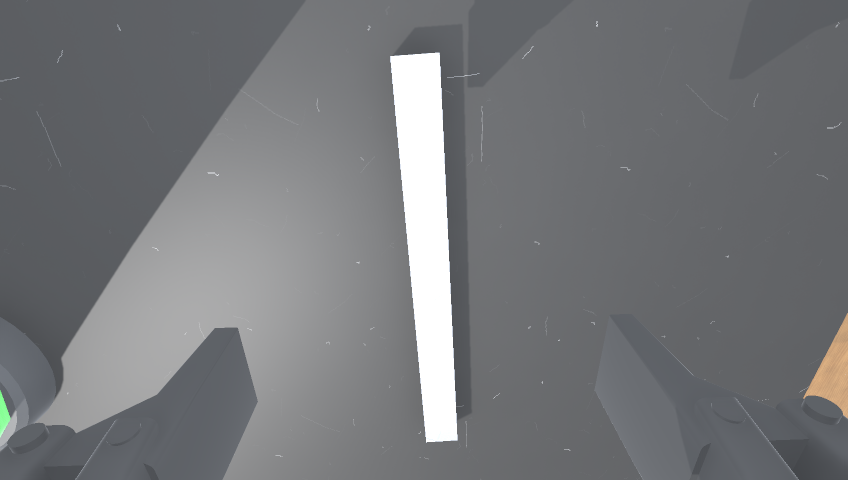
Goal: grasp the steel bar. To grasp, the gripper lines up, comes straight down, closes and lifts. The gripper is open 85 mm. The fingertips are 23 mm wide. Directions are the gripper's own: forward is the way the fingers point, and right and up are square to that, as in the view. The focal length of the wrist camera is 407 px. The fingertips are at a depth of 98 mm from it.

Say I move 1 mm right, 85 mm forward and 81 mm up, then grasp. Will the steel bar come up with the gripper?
No.
